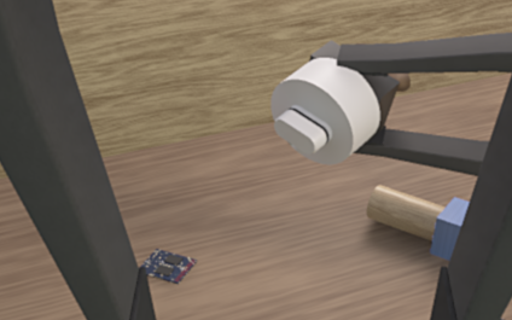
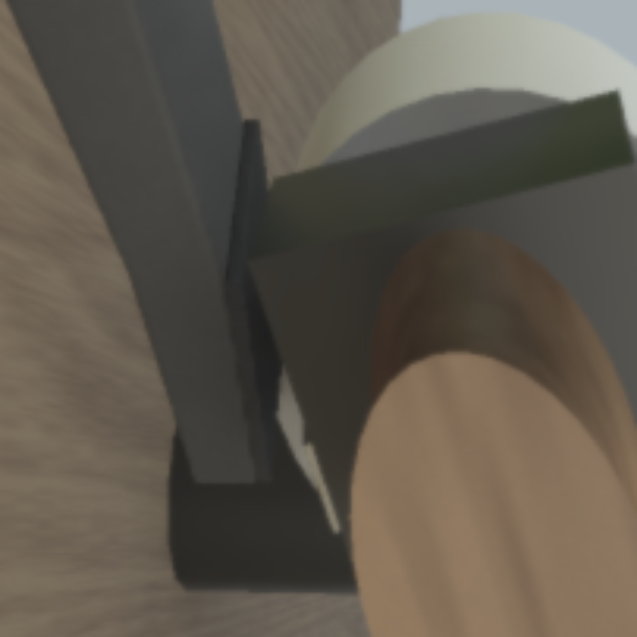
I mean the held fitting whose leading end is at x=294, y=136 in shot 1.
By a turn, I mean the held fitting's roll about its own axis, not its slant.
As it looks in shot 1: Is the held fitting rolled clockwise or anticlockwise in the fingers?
Clockwise
